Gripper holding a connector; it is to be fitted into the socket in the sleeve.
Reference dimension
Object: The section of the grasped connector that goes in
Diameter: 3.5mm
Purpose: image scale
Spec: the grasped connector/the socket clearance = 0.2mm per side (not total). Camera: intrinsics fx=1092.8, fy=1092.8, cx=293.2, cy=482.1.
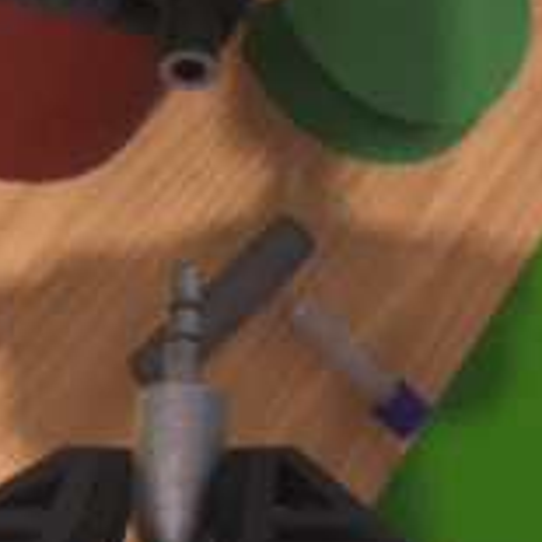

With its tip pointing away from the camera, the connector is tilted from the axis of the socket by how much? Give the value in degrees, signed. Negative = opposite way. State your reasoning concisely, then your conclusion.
If it were straight, the connector would be seen about 62° from end-on
It's seen about 65° from end-on
Its rear end leans 65 - 62 = 3° away from the camera, so its tip points toward the camera
Answer: -3
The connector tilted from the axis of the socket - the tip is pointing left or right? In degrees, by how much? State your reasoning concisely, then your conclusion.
Tip at (186, 268)
20 mm back along its center line: (180, 455)
If it were straight, that would be at (184, 452)
The difference has a component of 3.6 px left
At about 10.24 px/mm, that's 3.6 / 10.24 = 0.4 mm
Its rear end leans asin(0.4 / 20) = 1° that way, so its tip points right
Answer: Right, 1°
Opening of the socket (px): (189, 70)
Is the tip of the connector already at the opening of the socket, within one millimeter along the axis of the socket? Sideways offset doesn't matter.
No
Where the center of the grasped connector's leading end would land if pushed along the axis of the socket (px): (188, 64)
